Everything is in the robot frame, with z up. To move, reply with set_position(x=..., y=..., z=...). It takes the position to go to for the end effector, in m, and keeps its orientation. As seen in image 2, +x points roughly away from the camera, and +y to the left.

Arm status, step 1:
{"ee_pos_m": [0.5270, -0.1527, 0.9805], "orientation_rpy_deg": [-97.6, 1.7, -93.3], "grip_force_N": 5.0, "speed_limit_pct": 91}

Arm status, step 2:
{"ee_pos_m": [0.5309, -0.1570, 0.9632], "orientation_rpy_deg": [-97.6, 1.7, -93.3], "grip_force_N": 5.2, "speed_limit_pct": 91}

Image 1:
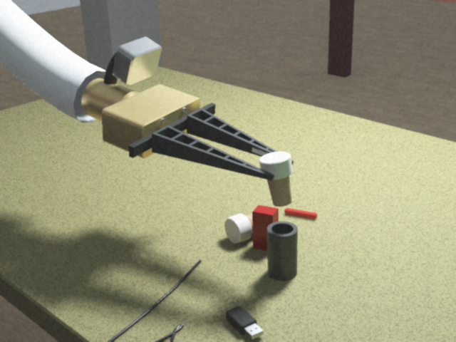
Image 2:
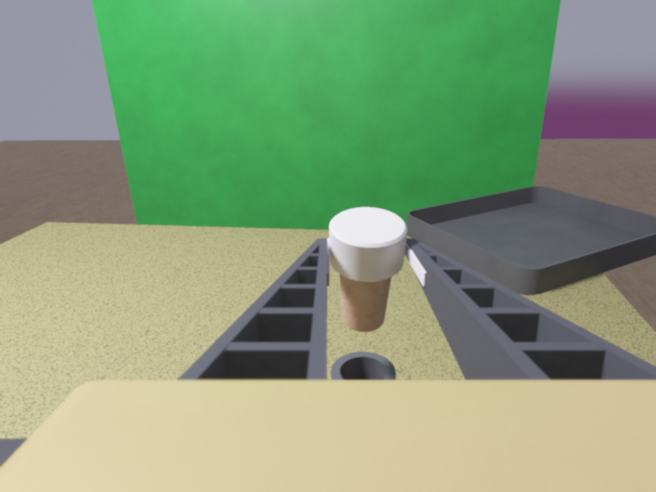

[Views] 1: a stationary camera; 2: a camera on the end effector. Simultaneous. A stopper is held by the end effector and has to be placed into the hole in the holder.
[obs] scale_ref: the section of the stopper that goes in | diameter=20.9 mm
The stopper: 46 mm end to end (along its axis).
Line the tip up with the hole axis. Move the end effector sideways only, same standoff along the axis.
set_position(x=0.5309, y=-0.1570, z=0.9632)

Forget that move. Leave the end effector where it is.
set_position(x=0.5309, y=-0.1570, z=0.9632)
